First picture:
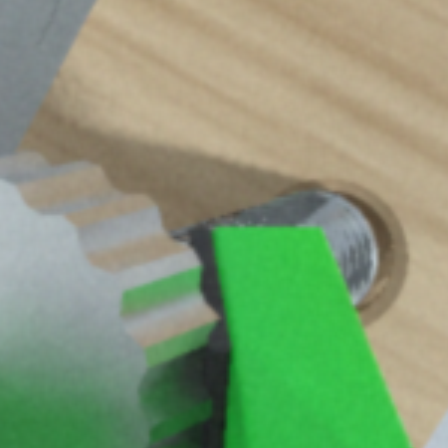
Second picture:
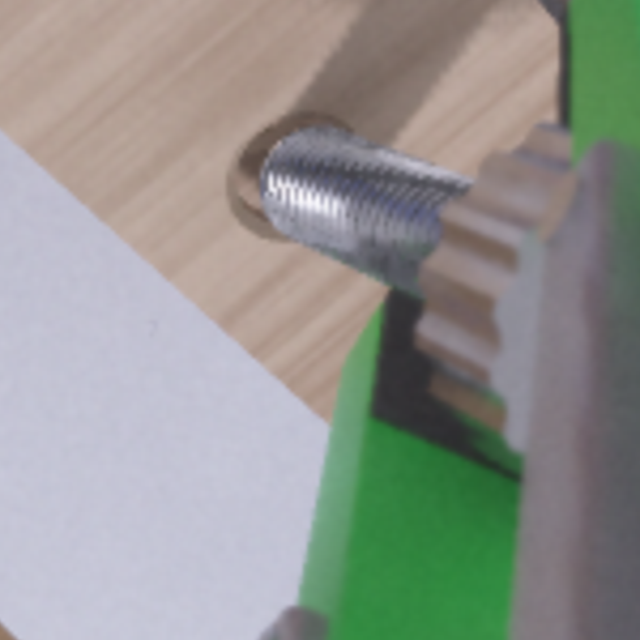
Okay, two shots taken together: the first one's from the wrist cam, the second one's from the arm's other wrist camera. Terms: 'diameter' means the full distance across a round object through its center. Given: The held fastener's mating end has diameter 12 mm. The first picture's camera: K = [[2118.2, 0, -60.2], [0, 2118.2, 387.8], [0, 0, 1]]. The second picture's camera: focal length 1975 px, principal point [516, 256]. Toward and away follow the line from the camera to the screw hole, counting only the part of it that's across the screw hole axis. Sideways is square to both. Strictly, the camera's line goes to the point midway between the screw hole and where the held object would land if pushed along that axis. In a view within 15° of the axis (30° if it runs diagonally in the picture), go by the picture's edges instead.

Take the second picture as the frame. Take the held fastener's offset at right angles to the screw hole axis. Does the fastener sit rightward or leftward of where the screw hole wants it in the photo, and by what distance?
Rightward, 0.9 mm
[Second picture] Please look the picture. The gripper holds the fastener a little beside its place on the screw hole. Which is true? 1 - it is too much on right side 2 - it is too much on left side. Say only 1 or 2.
1
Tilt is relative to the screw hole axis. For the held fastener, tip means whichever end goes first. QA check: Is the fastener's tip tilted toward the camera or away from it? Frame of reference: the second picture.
The tip is tilted 11° away from the camera.
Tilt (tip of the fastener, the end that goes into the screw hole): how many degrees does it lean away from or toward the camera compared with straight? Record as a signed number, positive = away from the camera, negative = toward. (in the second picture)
11°
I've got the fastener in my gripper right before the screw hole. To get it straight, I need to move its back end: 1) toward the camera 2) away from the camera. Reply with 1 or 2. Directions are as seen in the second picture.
2
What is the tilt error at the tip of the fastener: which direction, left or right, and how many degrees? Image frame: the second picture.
Left, 15°
